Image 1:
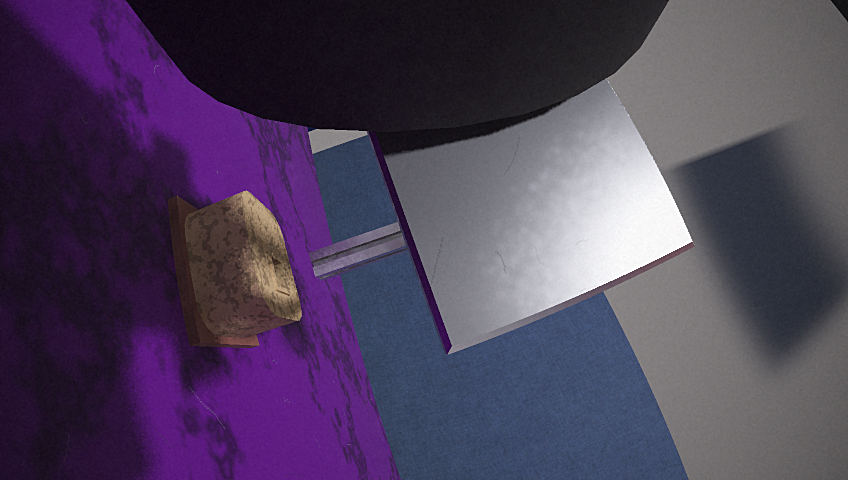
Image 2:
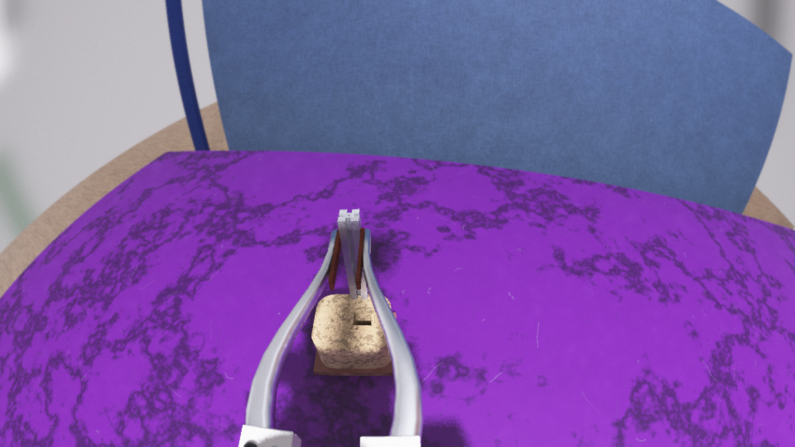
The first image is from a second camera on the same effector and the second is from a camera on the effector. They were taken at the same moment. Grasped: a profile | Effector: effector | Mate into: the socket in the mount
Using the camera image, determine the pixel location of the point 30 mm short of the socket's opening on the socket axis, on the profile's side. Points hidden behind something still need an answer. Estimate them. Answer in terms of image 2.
x=357, y=285
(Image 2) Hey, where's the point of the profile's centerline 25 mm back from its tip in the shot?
x=355, y=263
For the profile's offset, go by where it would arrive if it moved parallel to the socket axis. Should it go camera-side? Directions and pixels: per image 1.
Yes.
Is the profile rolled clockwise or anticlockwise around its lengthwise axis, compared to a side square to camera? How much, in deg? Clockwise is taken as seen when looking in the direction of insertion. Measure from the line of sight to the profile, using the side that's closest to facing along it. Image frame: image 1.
16 degrees clockwise
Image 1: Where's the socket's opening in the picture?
x=280, y=273
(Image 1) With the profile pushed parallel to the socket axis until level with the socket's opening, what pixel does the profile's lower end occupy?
x=288, y=276
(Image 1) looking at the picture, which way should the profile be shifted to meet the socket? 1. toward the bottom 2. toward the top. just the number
2
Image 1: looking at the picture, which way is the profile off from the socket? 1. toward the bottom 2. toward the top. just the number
1
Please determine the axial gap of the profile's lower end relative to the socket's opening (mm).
11.7
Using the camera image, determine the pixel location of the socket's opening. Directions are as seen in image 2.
x=362, y=318
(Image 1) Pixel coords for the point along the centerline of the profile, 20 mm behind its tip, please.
x=362, y=251
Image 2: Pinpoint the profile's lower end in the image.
x=359, y=292
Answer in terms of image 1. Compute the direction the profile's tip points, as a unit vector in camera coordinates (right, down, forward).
[-0.94, 0.32, -0.07]
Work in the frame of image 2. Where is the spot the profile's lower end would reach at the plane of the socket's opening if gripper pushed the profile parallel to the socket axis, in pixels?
x=361, y=304
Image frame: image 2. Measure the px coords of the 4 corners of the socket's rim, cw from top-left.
x=354, y=311, x=371, y=310, x=371, y=325, x=352, y=325
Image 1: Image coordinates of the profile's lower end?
x=315, y=267
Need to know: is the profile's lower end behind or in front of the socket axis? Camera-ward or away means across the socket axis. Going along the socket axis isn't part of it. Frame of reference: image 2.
Behind
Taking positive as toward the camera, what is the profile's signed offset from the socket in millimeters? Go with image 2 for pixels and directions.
-10.5 mm
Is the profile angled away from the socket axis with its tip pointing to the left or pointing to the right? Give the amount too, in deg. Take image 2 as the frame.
0 degrees
